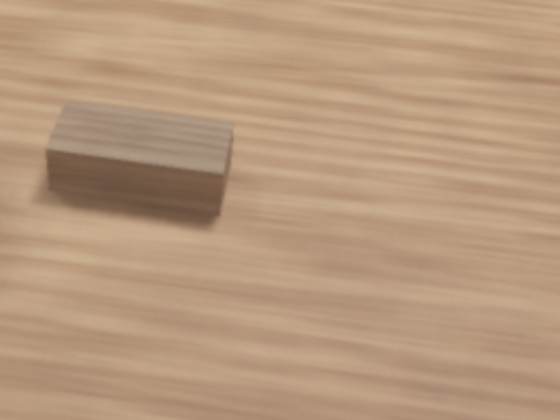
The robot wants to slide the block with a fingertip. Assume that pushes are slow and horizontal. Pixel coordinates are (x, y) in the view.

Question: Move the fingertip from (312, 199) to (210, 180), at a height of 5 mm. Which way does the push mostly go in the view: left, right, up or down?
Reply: left

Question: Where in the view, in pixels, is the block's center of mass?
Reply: (141, 156)

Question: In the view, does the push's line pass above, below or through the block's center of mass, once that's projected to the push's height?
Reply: Through it

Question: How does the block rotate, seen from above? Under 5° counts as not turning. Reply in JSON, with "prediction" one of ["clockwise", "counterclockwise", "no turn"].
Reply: {"prediction": "no turn"}
